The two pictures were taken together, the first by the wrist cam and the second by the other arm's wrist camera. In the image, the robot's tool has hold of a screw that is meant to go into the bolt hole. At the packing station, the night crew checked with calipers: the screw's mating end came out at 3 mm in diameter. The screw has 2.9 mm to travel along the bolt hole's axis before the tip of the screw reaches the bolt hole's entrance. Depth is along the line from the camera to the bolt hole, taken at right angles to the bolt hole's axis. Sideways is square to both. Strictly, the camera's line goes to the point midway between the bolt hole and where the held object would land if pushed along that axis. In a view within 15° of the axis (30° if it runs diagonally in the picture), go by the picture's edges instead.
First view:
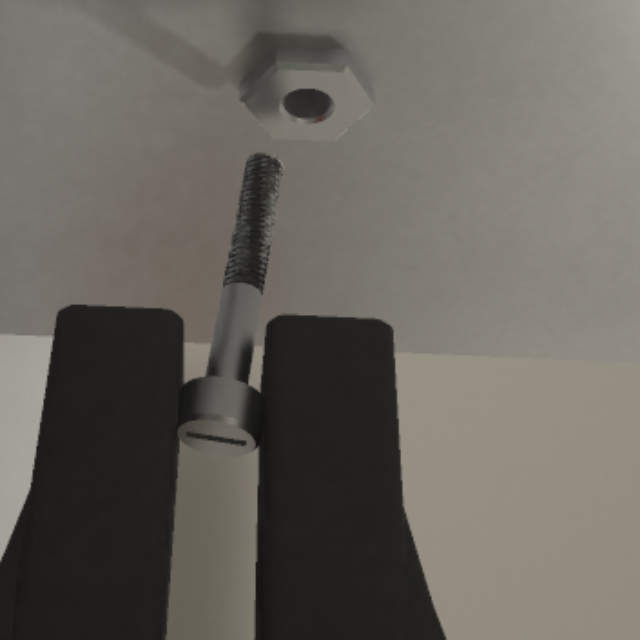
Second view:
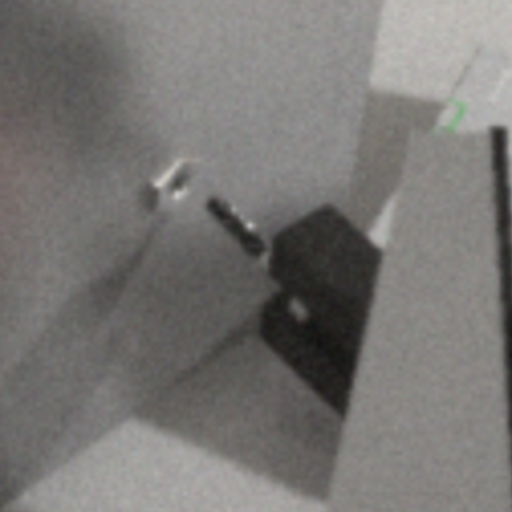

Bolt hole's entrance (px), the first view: (306,106)
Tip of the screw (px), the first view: (265,164)
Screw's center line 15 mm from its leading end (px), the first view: (234,333)
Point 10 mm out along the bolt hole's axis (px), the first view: (307,215)
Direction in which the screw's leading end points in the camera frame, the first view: [0.16, -0.75, 0.64]
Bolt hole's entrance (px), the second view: (180,185)
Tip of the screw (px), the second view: (211,199)
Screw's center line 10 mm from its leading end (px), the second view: (257,247)
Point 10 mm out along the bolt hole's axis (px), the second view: (228,227)
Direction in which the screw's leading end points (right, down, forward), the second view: [-0.68, -0.65, 0.35]
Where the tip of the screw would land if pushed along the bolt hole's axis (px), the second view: (198,188)
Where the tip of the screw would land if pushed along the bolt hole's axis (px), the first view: (265,134)

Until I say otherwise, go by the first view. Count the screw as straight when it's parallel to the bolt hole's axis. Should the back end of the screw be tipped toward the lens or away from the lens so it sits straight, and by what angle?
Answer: Away from the lens, 1.7°

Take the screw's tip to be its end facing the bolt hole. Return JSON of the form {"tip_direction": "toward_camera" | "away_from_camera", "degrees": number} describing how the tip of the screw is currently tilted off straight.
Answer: {"tip_direction": "away_from_camera", "degrees": 1.7}

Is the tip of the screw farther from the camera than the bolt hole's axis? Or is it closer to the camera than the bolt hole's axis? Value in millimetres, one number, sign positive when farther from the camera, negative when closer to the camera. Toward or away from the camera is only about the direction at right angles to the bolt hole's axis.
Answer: 3

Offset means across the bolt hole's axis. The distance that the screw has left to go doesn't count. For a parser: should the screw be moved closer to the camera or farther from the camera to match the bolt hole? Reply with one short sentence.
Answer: It should be moved closer to the camera.

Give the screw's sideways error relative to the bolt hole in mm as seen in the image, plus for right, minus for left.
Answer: -3 mm

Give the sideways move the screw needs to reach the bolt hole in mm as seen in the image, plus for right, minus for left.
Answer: +3 mm

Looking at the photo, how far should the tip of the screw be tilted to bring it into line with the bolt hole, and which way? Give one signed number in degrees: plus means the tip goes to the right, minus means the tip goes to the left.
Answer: -6.8°

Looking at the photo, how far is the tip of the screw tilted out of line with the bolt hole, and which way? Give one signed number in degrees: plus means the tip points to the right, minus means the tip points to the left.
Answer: 6.8°

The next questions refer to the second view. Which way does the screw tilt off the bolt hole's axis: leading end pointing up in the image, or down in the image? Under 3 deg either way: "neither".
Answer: Up

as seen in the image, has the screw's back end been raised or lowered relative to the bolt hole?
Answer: it's been lowered.
